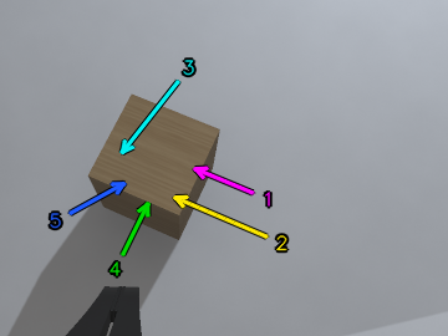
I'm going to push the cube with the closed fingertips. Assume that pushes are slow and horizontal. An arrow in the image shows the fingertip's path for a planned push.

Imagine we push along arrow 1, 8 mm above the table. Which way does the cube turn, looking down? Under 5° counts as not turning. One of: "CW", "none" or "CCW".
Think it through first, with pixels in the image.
The push goes from (252, 192) to (195, 169).
In the image, it goes mostly left.
The center of mass is at (156, 171). Projected to the push's height, it's at (158, 182).
The push's line passes above the center of mass.
Pushing left, above the center of mass, turns it counterclockwise.
Answer: CCW
